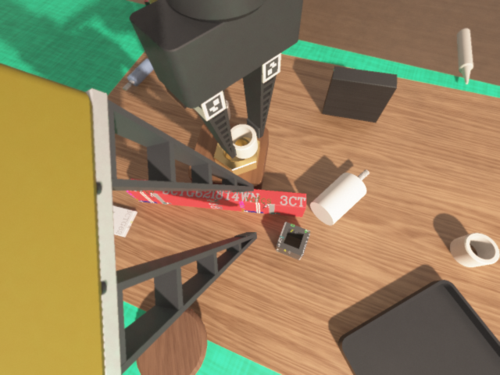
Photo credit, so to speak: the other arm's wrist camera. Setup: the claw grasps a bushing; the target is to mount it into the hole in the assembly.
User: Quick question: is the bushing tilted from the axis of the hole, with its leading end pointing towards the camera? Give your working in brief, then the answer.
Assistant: If it were straight, the bushing would be seen about 36° from end-on
It's seen about 28° from end-on
Its back end leans 36 - 28 = 8° towards the camera, so its leading end points away from the camera
Answer: no
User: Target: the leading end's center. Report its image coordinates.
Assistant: (244, 146)
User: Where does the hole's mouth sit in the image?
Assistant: (236, 149)
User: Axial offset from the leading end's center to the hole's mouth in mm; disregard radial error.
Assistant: 4.9 mm
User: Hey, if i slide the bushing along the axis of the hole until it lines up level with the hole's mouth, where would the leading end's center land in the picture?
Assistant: (244, 148)
